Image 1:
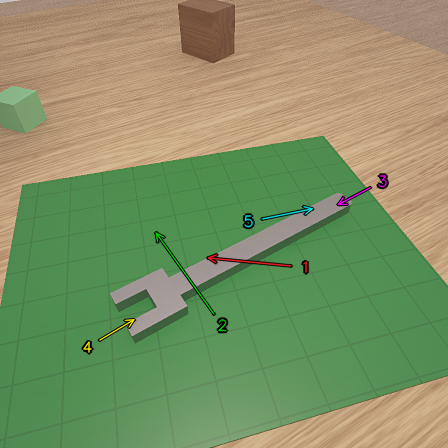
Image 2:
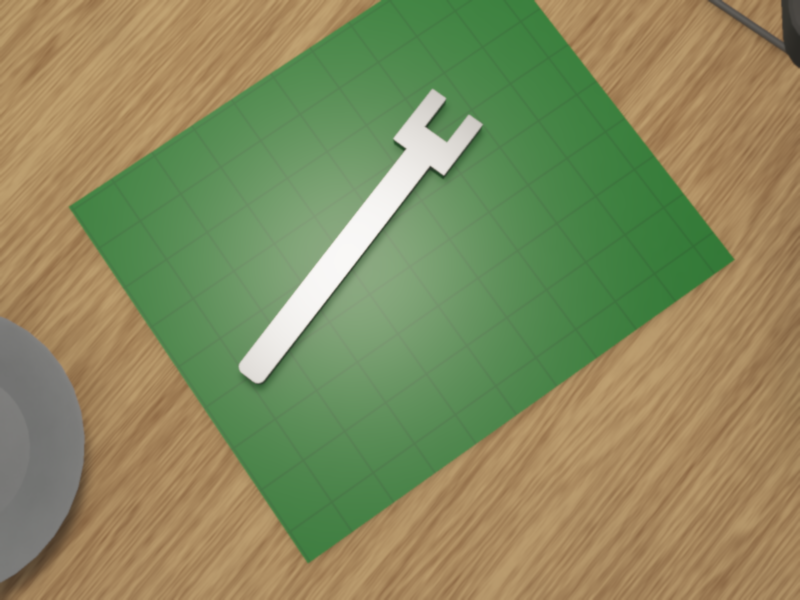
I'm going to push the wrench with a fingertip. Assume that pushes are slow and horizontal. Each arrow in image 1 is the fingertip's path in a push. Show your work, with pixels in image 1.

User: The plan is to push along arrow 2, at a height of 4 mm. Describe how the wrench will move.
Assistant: Center of mass: (238, 257)
Path: (214, 314) to (156, 233)
Looking along the push, its line passes 40 mm left of the center of mass.
Pushing on the left turns it clockwise.
Answer: It slides, and turns clockwise by about 35° (seen from above).
